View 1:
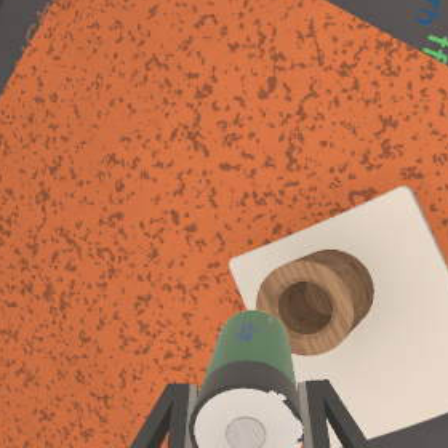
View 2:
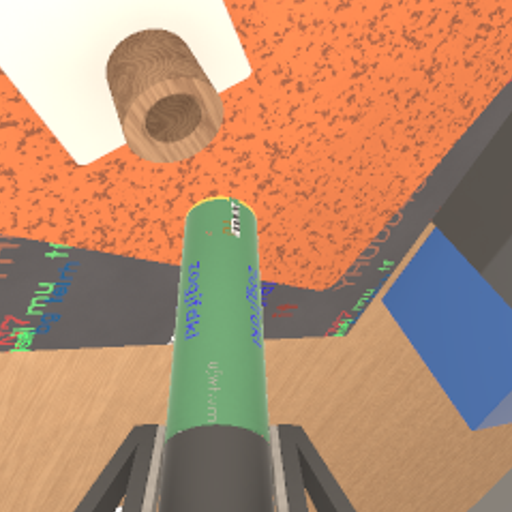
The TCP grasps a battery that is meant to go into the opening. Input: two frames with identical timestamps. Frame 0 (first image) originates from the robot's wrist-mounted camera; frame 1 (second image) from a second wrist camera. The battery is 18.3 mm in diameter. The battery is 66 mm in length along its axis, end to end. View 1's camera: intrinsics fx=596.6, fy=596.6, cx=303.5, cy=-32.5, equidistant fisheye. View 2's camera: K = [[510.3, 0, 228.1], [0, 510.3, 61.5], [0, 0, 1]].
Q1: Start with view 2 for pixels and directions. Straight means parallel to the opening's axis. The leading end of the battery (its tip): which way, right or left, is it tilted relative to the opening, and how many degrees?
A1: Right, 20°

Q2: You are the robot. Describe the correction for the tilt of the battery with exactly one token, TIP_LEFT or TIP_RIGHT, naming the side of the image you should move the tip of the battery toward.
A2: TIP_LEFT

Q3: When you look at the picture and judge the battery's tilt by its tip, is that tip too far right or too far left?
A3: The tip is too far right.
